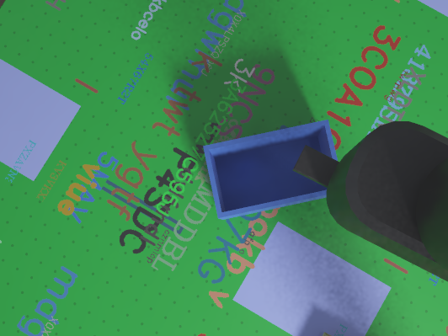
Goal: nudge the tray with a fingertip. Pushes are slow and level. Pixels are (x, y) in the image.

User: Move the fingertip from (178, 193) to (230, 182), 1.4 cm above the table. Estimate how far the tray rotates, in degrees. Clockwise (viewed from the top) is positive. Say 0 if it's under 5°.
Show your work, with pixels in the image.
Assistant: In the image, it goes mostly right.
The center of mass is at (272, 172).
The push's line passes through the center of mass.
Pushing right, through the center of mass, slides it with almost no turn.
Answer: 0
